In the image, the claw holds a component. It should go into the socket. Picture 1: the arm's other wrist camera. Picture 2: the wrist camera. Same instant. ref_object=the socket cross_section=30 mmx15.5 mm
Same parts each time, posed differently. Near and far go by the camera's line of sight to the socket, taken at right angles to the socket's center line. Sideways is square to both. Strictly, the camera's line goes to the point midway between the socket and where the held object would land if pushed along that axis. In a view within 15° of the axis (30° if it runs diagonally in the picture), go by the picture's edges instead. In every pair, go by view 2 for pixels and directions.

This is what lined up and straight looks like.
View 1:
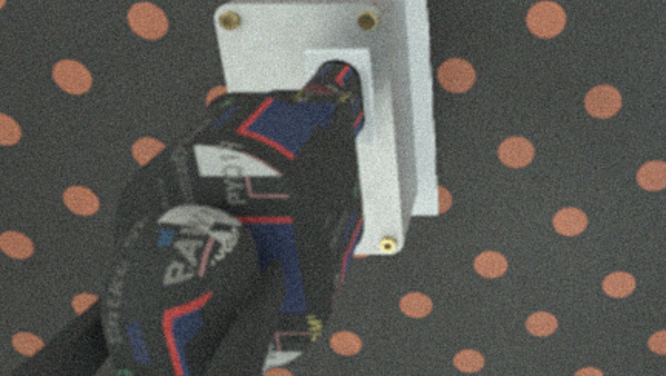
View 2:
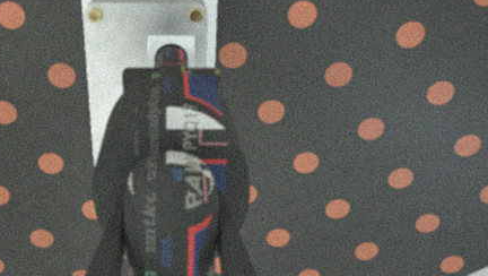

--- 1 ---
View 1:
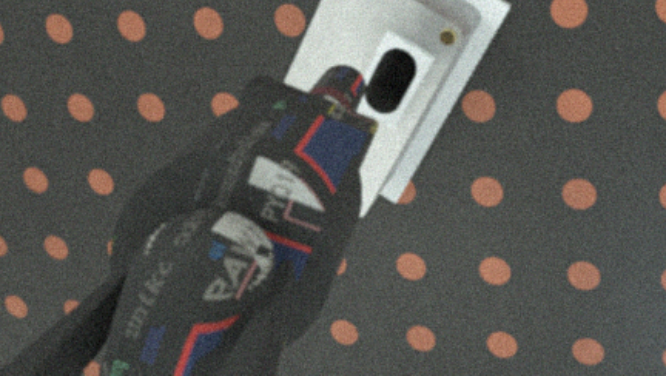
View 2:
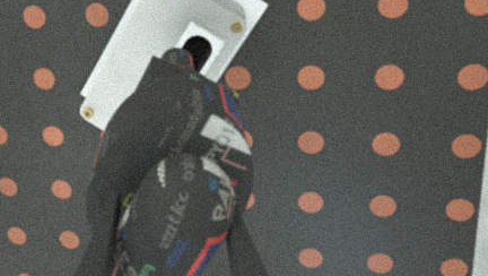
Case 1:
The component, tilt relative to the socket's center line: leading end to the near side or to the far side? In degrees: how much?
Near side, 2°

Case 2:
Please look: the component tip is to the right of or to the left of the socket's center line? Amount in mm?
Left, 7.6 mm

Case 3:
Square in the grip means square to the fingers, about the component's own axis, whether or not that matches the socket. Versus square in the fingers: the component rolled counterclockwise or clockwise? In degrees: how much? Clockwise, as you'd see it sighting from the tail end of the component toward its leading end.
Clockwise, 25°

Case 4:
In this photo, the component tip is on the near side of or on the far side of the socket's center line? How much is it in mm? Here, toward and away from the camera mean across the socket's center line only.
Near side, 1.4 mm

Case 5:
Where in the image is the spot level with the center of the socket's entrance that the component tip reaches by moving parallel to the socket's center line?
(178, 52)

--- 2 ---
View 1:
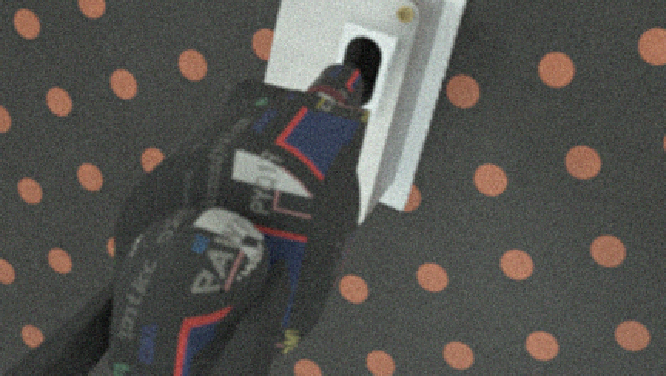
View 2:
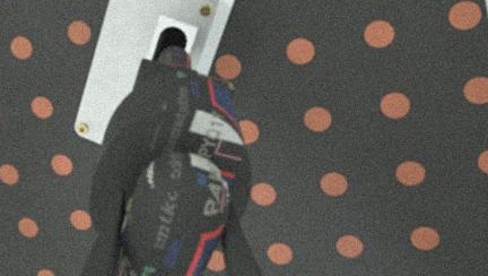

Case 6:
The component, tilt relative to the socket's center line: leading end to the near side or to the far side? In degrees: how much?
Near side, 2°

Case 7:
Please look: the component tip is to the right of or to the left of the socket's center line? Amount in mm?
Right, 5.5 mm

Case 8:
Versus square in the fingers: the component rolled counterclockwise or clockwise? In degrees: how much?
Clockwise, 17°

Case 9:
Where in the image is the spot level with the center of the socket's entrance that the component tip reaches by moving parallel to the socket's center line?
(178, 56)

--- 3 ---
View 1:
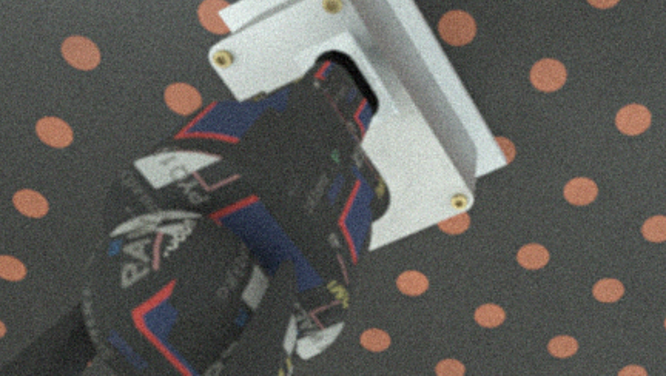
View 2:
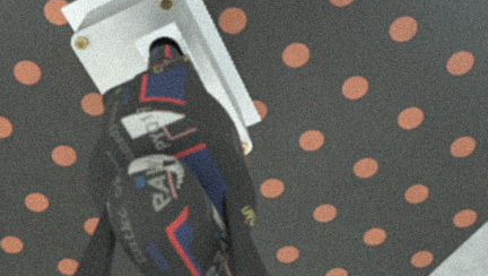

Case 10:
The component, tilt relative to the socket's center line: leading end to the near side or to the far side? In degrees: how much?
0°

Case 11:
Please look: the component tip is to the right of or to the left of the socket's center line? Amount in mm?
0.0 mm

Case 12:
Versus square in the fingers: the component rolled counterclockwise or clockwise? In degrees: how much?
Counterclockwise, 26°

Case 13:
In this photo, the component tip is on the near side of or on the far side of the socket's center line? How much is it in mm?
Far side, 0.1 mm

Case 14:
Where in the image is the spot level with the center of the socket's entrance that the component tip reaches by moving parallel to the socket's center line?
(171, 63)
